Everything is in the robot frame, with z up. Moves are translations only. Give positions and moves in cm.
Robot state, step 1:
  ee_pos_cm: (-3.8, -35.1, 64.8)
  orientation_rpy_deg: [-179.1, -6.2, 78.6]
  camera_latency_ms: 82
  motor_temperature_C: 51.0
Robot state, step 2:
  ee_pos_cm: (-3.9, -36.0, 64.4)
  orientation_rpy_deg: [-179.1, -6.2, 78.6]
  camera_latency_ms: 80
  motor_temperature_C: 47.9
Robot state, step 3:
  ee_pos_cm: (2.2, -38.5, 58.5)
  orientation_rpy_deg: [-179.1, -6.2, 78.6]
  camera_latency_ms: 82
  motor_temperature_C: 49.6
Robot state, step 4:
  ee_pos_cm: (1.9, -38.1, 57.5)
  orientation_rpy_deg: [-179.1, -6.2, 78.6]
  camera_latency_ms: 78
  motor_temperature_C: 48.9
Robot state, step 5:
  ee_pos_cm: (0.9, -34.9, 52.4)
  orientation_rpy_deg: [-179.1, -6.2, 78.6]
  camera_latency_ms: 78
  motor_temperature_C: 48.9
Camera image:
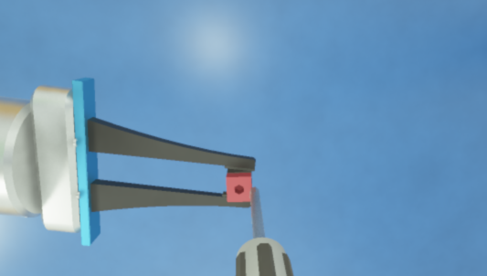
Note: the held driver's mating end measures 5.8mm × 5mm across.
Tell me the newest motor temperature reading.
48.9 C
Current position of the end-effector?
(0.9, -34.9, 52.4)
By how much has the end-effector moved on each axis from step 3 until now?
(-1.3, 3.6, -6.1)
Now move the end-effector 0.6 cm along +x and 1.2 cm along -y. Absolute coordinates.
(1.5, -36.1, 52.4)
